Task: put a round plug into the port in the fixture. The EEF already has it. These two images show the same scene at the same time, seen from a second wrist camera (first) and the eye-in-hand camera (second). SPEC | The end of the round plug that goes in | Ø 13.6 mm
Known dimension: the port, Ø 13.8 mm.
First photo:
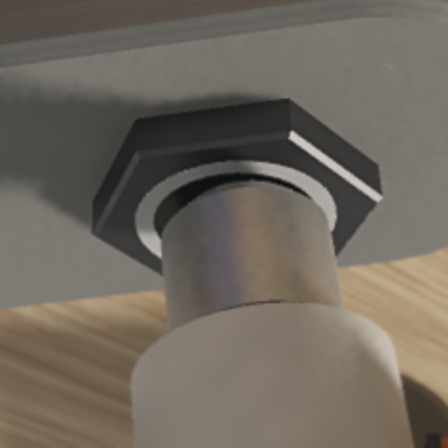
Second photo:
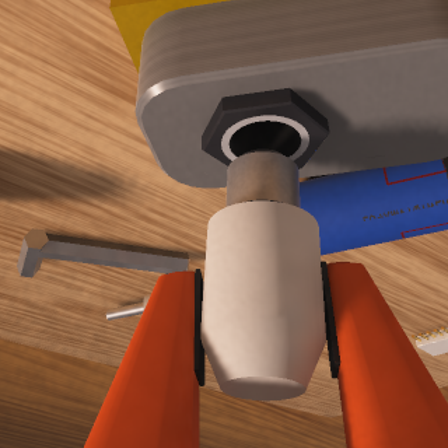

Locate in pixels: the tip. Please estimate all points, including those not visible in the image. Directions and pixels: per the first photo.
(242, 215)

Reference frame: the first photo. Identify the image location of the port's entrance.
(235, 220)

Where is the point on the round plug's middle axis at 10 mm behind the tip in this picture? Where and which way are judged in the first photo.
(256, 325)

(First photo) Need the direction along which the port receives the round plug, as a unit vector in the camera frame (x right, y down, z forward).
[-0.03, -0.74, 0.67]

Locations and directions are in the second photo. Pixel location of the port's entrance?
(265, 143)

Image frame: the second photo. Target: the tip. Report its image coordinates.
(263, 163)

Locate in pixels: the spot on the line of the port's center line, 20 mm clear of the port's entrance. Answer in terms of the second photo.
(273, 239)

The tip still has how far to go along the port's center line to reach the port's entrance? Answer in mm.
2.1 mm

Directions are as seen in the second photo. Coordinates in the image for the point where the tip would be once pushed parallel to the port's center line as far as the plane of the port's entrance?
(262, 154)

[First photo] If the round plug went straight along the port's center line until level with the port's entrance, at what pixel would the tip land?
(241, 194)

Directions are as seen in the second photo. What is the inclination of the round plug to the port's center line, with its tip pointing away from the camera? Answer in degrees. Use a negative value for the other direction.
0

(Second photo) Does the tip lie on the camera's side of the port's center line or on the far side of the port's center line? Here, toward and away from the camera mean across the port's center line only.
Far side

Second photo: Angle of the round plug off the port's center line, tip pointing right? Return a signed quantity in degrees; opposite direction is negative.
4
